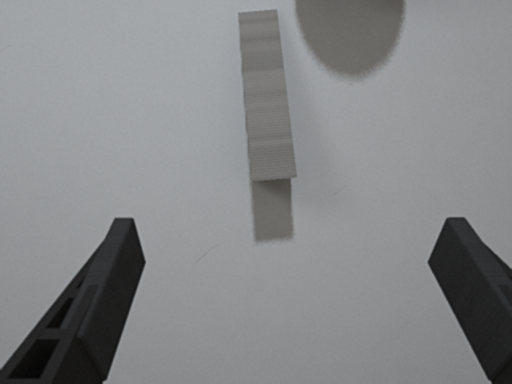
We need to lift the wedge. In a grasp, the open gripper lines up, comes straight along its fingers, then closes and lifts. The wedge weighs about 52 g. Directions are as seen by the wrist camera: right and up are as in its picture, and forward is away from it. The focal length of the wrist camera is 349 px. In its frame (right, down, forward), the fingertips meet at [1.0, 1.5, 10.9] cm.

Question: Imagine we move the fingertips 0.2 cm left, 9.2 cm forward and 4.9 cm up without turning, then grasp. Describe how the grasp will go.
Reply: It slips out as the fingers close.

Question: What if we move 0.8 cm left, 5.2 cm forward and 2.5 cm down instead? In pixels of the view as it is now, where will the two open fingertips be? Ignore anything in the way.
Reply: [160, 278] and [360, 278]

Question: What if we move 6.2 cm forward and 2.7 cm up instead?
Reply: [182, 168] and [370, 168]

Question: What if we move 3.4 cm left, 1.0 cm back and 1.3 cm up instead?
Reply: [10, 198] and [334, 198]

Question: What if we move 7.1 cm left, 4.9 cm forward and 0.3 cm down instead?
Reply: [18, 231] and [221, 231]

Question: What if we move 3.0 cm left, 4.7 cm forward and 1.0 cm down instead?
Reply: [108, 247] and [314, 247]

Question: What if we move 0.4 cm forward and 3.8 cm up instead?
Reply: [144, 120] and [429, 120]

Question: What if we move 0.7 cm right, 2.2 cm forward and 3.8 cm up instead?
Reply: [177, 131] and [423, 131]

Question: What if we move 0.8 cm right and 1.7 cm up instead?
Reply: [164, 186] and [459, 186]
